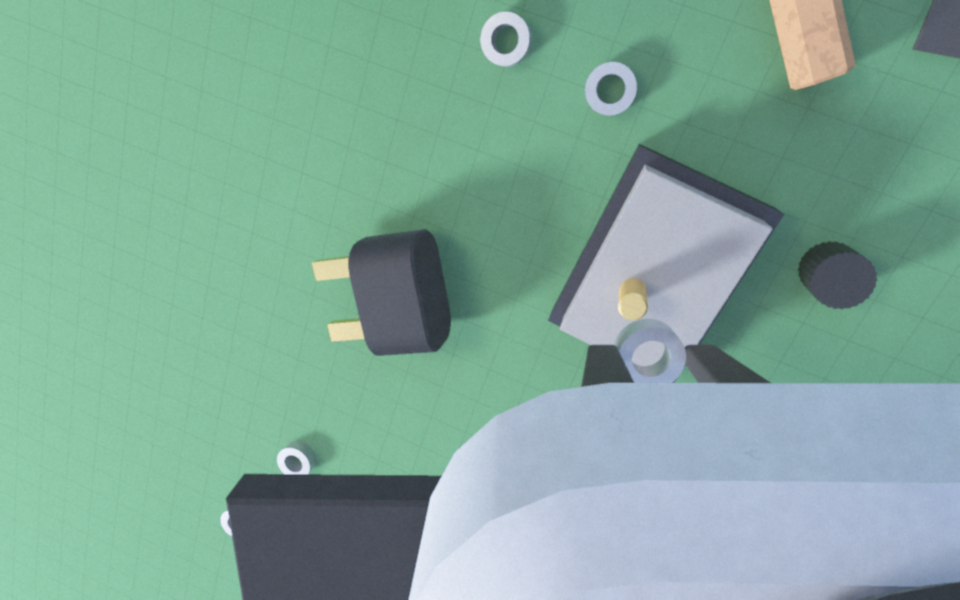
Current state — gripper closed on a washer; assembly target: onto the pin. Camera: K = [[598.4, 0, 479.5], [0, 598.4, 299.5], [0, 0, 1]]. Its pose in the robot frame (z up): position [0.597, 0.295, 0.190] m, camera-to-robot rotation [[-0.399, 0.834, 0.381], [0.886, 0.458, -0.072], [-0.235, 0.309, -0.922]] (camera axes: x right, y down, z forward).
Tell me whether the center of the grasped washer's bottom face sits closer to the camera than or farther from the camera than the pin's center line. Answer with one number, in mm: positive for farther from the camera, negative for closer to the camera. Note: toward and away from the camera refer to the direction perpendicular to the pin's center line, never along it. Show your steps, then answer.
Leading end at (645, 348), pin at (633, 307)
Gap along the axis ≈ 24.2 mm
Pushed straight on, it lands at (643, 312)
Its miss has a component of 5.5 px farther from the camera
Scale that way ≈ 3.66 px/mm
Offset = 5.5 / 3.66 = 1.5 mm
So: 1.5
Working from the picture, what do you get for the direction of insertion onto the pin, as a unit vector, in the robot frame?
[0.00, 0.00, -1.00]
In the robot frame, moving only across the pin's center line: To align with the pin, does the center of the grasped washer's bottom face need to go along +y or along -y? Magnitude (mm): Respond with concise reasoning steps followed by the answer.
Move right ≈ -2.6 mm, along [-0.51, 0.86, 0.00]
Move farther from the camera ≈ -1.5 mm, along [0.86, 0.51, 0.00]
y: -2.6 × 0.86 + -1.5 × 0.51 = -3.0 mm
So: 3.0 mm -y
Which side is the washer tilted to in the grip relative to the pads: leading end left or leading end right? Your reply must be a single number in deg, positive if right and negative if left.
0
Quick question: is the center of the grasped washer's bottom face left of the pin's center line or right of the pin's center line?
Right
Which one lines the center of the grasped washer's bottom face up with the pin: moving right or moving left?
Left
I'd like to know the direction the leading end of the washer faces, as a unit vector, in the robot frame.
[0.11, -0.16, -0.98]
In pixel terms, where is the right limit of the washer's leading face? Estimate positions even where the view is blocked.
(678, 346)
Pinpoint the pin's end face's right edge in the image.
(645, 307)
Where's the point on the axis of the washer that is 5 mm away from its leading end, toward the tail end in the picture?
(650, 357)
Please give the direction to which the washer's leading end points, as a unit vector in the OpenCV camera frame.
[0.05, -0.29, 0.96]
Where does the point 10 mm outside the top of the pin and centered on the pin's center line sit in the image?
(633, 320)
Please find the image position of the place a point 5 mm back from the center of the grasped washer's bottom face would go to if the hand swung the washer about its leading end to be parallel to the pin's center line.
(646, 357)
